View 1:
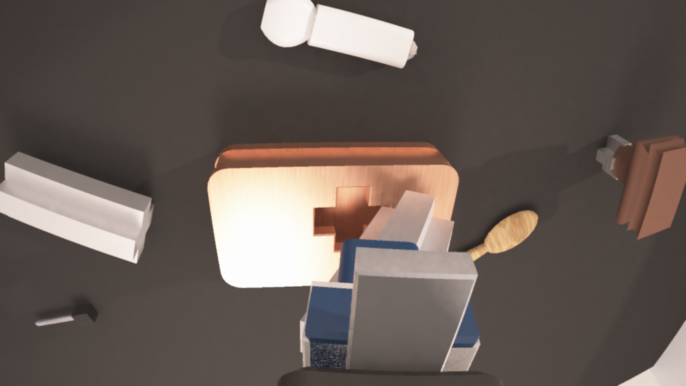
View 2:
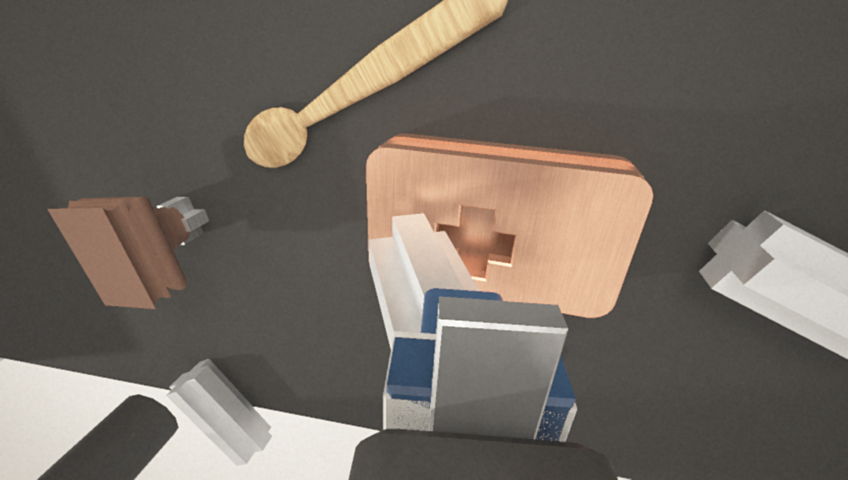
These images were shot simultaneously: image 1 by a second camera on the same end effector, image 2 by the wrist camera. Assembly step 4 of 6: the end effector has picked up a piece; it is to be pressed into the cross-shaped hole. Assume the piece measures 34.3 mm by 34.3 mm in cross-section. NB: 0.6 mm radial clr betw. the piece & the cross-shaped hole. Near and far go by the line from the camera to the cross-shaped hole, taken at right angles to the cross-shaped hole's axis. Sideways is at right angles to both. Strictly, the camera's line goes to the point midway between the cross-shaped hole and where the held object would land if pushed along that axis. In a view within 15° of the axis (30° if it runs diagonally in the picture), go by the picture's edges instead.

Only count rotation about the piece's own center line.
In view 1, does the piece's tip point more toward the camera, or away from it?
Away
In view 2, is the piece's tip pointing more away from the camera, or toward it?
Away
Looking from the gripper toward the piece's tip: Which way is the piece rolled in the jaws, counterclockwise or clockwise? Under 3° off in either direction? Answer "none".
none
